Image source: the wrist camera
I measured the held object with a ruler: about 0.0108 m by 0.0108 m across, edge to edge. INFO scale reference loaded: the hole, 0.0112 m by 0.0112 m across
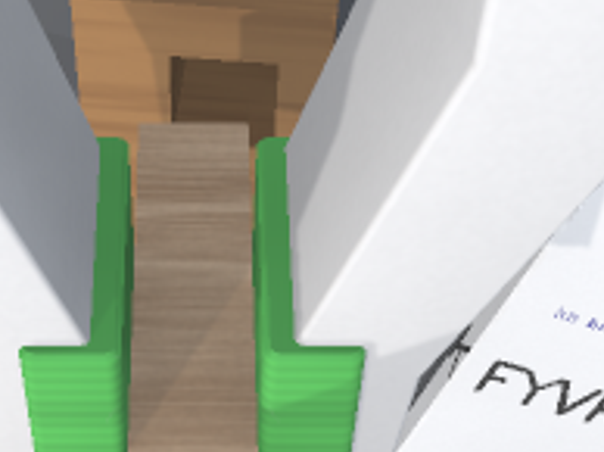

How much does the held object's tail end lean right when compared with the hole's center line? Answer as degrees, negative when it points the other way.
6
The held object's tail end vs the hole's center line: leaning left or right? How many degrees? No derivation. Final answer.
6° right
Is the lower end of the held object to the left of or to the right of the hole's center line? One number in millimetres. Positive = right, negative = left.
-2.0
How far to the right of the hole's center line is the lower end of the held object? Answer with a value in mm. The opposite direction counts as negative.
-2.0
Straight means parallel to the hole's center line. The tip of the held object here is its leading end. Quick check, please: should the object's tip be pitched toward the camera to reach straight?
Yes
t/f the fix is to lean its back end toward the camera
false
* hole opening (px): (223, 104)
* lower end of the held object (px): (193, 165)
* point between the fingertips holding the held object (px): (193, 437)
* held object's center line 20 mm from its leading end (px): (193, 311)
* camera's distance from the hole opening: 15.6 cm
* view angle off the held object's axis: 41°
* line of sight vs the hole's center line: 41°
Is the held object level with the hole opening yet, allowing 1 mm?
no
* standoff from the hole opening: 9.5 mm
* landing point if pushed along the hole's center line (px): (204, 101)
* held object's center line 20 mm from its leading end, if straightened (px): (168, 315)
